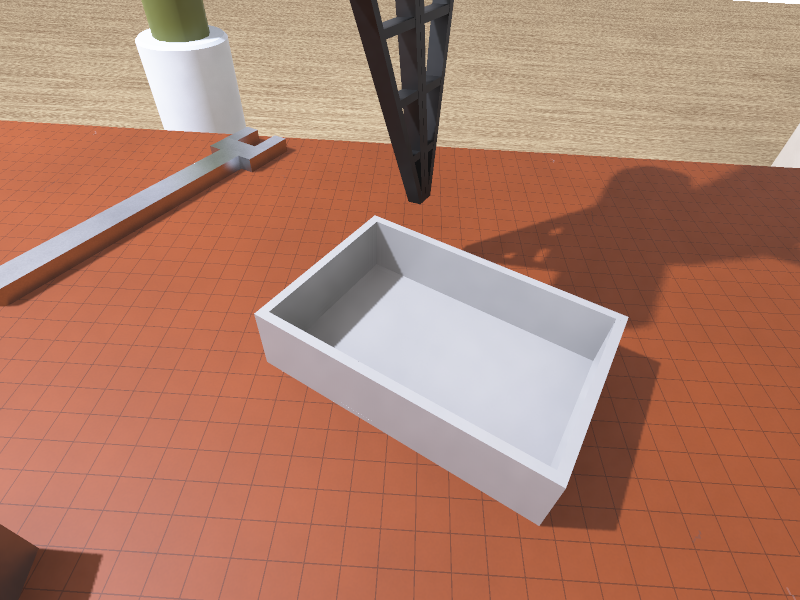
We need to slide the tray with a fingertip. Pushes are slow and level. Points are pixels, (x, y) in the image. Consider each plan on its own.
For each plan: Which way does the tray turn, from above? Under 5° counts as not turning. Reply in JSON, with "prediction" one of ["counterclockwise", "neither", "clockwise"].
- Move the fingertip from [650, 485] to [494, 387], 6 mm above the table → {"prediction": "neither"}
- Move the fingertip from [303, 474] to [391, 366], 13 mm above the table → {"prediction": "clockwise"}
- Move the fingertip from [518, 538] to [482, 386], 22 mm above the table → {"prediction": "counterclockwise"}
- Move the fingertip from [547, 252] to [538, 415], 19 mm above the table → {"prediction": "clockwise"}
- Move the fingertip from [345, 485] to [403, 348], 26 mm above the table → {"prediction": "clockwise"}
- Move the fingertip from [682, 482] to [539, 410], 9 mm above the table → {"prediction": "neither"}
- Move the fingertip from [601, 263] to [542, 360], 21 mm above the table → {"prediction": "clockwise"}
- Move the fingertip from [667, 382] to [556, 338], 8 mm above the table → {"prediction": "counterclockwise"}
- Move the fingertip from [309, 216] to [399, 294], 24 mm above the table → {"prediction": "neither"}
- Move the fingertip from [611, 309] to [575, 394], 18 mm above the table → {"prediction": "clockwise"}
